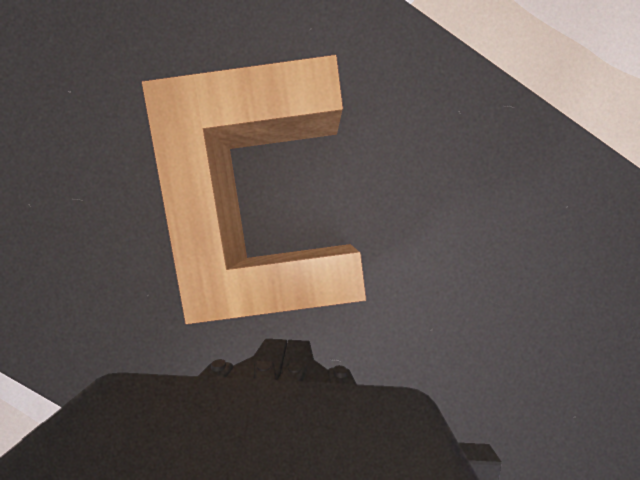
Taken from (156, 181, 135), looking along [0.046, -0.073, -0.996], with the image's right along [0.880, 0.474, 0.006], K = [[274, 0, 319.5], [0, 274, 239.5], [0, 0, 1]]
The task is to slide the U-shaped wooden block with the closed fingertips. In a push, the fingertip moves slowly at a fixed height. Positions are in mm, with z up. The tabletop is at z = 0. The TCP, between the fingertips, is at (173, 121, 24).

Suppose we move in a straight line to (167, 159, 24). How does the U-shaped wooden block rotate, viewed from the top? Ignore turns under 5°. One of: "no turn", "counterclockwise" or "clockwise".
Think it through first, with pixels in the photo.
The push goes from (286, 360) to (315, 276).
In the photo, it goes mostly up.
The center of mass is at (249, 199). Projected to the push's height, it's at (244, 198).
The push's line passes right of the center of mass.
Pushing up, right of the center of mass, turns it counterclockwise.
Answer: counterclockwise
